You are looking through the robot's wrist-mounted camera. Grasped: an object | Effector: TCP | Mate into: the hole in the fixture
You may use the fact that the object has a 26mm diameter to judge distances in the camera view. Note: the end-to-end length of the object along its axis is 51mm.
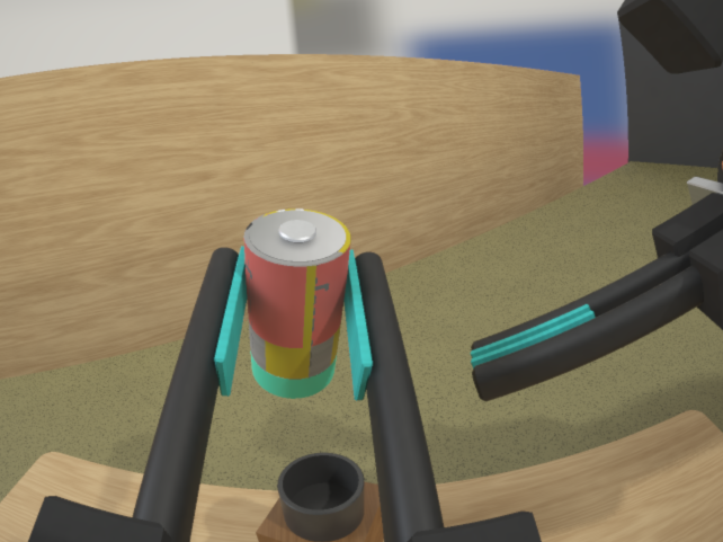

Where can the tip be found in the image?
[293, 366]
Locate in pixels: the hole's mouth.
[320, 481]
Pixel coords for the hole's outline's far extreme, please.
[316, 455]
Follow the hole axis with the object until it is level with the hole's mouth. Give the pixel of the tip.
[305, 461]
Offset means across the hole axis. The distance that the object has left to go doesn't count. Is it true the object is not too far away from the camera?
No
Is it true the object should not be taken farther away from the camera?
Yes
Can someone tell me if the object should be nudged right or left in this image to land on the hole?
It should be nudged right.
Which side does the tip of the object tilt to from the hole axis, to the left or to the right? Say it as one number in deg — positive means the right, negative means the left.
-5.9
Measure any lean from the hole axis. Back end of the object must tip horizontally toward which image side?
Left
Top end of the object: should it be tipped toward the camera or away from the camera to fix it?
away
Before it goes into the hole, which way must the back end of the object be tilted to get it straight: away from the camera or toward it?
The back end must be tilted 16.4° away from the camera.
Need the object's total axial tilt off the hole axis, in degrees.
17.4°
